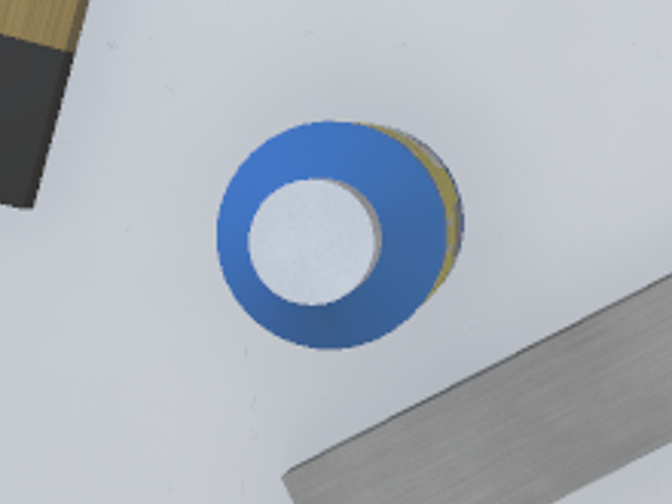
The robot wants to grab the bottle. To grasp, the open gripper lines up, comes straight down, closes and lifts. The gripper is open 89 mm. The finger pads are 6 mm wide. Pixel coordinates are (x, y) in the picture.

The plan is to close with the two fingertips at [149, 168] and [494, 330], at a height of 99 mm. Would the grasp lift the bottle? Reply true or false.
true
